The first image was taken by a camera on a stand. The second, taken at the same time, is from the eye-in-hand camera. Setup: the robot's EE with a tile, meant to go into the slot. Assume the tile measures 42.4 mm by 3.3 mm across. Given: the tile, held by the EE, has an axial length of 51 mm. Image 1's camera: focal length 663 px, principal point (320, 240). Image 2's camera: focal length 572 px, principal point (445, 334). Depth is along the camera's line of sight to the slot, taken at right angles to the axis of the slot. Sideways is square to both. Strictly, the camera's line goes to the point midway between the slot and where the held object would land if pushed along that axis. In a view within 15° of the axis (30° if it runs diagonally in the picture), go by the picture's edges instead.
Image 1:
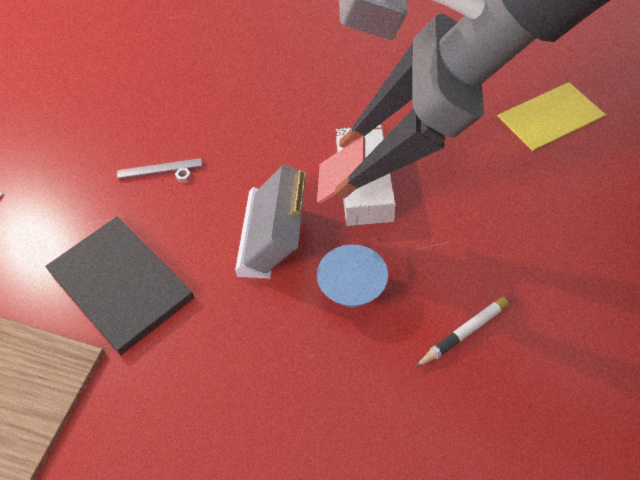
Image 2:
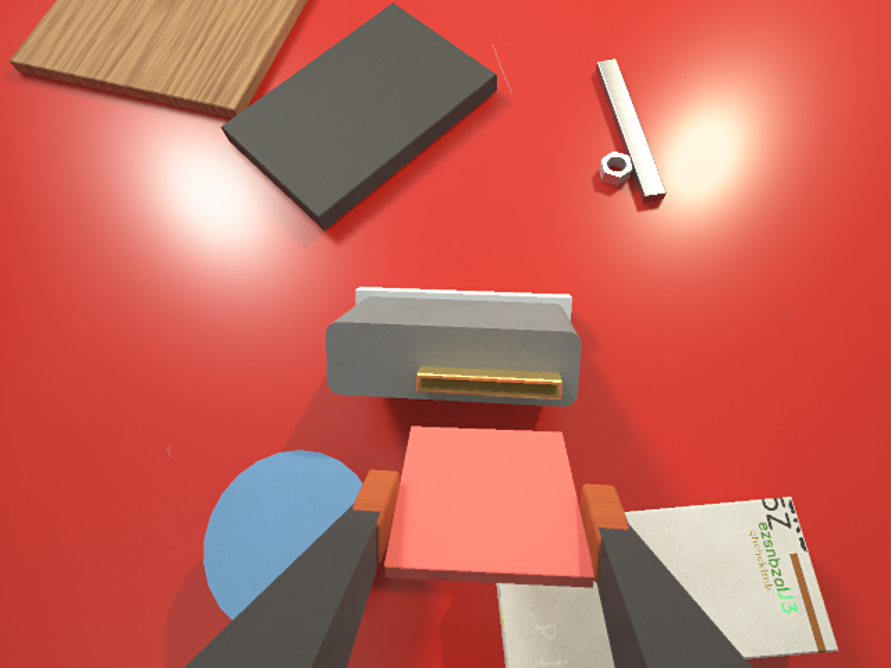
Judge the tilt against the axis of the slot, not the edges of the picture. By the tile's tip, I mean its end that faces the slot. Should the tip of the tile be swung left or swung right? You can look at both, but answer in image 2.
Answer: It should be swung right.
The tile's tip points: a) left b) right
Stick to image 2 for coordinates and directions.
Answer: a
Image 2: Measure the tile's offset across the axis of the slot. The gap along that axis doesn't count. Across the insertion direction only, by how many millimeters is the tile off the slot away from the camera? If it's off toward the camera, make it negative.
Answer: +8 mm
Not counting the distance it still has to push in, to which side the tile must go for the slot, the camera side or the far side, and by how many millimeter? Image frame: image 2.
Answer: To the camera side, 8 mm.
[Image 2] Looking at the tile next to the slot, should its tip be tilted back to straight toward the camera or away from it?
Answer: Its tip should be tilted back away from the camera.
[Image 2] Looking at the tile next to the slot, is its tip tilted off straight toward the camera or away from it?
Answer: Its tip is tilted off toward the camera.
